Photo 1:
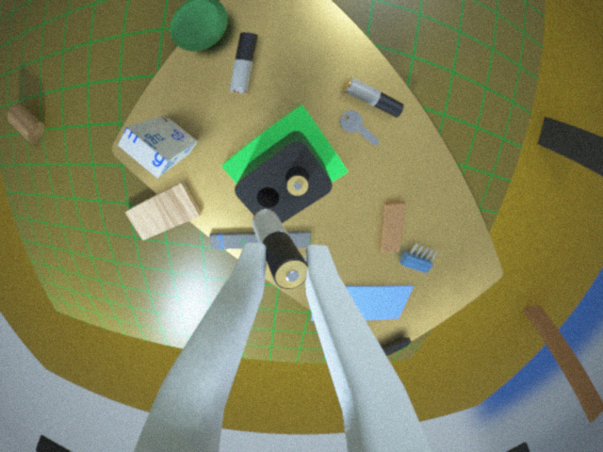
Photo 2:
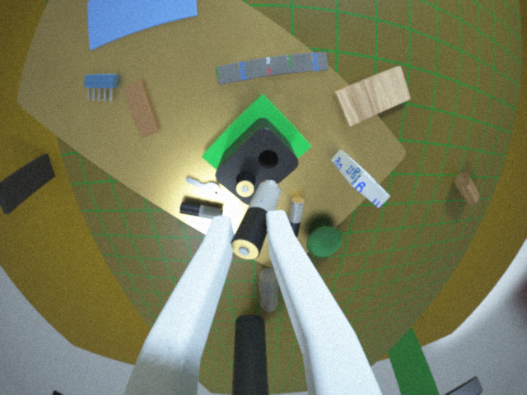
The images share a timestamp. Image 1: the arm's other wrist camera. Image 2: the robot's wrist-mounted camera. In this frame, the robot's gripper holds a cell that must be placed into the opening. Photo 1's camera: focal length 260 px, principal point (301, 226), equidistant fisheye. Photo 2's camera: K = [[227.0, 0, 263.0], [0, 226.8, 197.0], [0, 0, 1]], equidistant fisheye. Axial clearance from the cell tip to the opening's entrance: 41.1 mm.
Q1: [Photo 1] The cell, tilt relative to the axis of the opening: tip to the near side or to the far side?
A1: Far side

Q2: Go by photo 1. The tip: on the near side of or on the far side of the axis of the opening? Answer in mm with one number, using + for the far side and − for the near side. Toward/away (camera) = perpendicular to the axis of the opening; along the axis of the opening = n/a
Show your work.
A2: Photo 1: tip at (264, 221), opening at (268, 197)
Photo 2: tip at (269, 189), opening at (268, 159)
Let g be the gap along the axis, d the offset away from photo 1's camera, and s the offset to the right in photo 1
s ≈ 0.8 mm
In photo 1 it looks 12.8 mm out along the axis: 0.41 g + 0.91 d - 0.01 s = 12.8
In photo 2 it looks 18.4 mm out along the axis: 0.35 g - 0.91 d - 0.22 s = 18.4
Solving: g = 41.3 mm, d = -4.5 mm
Final answer: -4.5

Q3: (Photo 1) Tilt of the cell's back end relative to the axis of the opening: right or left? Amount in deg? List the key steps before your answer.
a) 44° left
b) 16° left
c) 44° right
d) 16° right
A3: Tip at (264, 221)
50 mm back along its center line: (292, 274)
If it were straight, that would be at (253, 284)
The difference has a component of 35.7 px right
At about 2.63 px/mm, that's 35.7 / 2.63 = 13.6 mm
Its back end leans asin(13.6 / 50) = 16° that way, so its tip points left
Final answer: d
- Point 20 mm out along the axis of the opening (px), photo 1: (265, 210)
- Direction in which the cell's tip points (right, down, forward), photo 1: [-0.32, -0.42, 0.85]
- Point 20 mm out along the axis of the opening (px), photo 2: (269, 169)
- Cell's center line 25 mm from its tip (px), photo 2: (259, 215)
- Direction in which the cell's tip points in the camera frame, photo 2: [0.25, -0.57, 0.78]
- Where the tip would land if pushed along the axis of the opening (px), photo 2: (266, 164)
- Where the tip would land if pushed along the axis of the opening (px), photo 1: (270, 192)

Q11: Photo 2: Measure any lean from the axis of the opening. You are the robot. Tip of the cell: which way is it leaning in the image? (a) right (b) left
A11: a

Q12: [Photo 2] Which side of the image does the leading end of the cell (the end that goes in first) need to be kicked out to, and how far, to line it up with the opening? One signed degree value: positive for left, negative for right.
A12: 17°

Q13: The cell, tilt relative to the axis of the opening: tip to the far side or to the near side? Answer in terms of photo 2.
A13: Near side
